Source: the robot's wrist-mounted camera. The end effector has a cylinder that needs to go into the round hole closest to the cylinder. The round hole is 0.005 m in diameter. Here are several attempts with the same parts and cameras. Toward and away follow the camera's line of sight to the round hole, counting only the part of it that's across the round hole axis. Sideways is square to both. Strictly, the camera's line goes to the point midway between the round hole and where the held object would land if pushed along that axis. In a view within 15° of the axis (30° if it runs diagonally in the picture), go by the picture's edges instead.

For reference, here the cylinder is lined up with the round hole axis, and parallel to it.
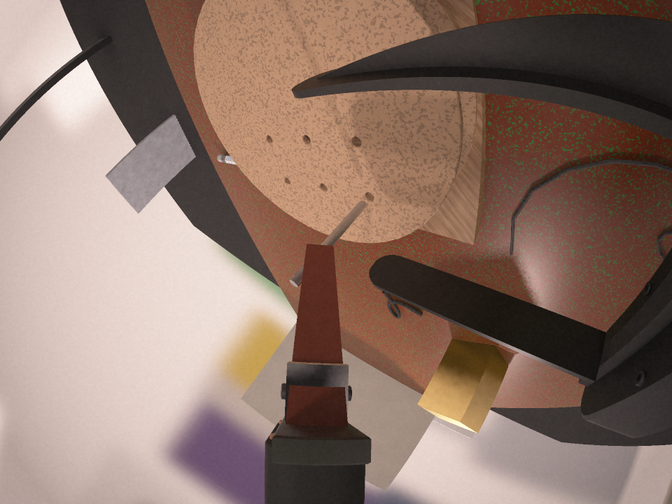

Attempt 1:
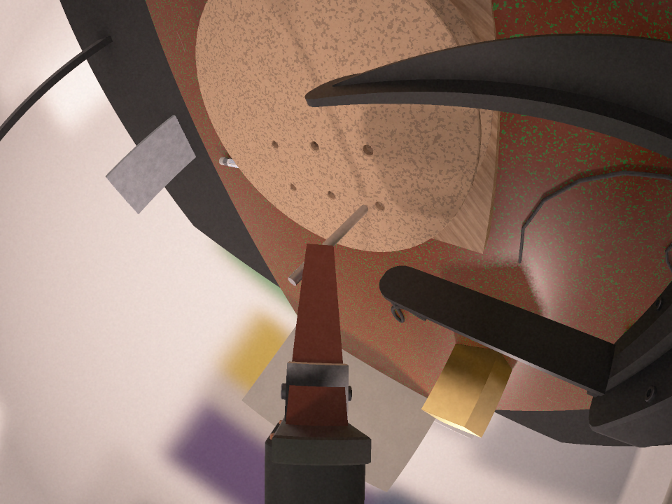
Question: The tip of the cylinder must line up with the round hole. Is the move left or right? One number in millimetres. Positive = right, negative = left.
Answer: 4.6
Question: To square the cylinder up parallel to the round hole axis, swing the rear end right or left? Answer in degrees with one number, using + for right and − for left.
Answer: 3
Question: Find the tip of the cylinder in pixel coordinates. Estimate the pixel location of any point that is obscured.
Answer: (366, 206)
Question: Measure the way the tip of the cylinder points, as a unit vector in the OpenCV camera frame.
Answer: [0.60, -0.63, 0.48]
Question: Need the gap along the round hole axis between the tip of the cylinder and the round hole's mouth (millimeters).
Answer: 1.8 mm
